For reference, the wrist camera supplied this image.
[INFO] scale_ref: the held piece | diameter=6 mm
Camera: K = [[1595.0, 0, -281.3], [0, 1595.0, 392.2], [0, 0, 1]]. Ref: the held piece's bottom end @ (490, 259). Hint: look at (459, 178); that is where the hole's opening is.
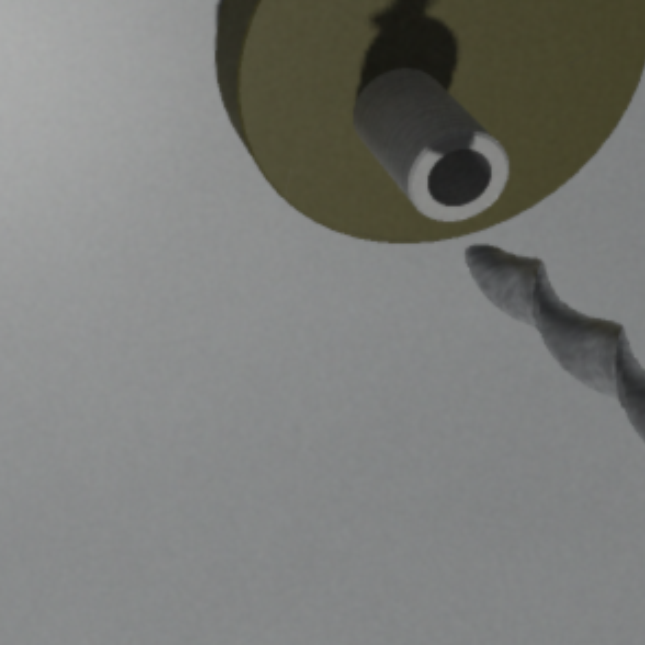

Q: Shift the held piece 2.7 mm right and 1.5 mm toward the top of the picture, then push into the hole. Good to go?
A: Not yet. Tilt the held piece's tail end 4° left and 2° toward the bottom of the picture, pivoting on its leading end. Then make that move, and slide it straight in.
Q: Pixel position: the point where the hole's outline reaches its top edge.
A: (466, 149)
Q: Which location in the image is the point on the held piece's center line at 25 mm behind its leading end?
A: (615, 366)
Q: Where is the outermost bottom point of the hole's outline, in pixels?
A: (452, 206)
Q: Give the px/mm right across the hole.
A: 9.2
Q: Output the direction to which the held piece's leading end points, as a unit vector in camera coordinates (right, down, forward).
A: [-0.01, -0.45, 0.89]
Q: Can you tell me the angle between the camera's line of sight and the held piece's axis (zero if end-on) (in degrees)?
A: 34°
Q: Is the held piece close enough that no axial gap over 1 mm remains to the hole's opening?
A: No
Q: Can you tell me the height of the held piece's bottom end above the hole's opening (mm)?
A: 18.6 mm
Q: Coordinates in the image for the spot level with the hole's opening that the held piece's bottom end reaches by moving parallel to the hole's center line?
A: (431, 189)
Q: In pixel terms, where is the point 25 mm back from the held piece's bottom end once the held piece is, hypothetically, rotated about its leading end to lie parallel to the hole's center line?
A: (591, 377)
